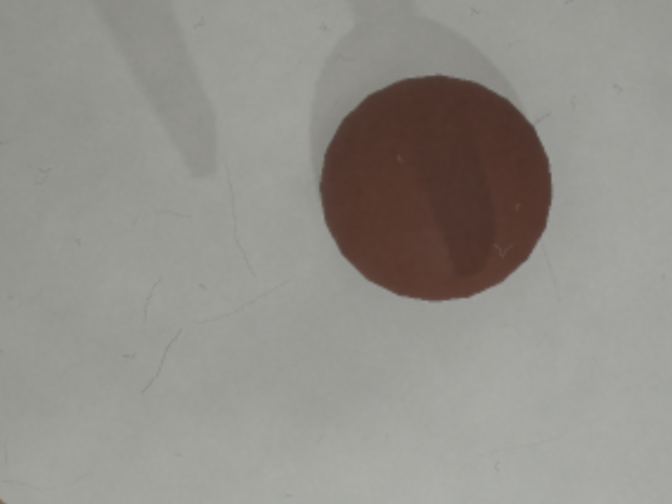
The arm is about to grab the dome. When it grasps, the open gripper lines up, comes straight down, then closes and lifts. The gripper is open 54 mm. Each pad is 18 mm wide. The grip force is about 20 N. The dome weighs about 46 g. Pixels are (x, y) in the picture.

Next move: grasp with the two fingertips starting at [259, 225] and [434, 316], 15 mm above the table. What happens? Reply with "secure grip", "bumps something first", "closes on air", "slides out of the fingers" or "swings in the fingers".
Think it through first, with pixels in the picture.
Way in: a finger hits the dome at [451, 291].
Answer: bumps something first
